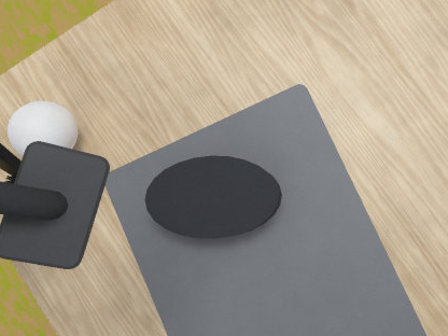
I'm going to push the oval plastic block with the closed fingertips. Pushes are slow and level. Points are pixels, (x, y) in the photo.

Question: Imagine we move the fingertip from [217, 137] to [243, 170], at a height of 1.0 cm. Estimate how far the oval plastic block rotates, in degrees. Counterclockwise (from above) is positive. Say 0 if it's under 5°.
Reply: -22
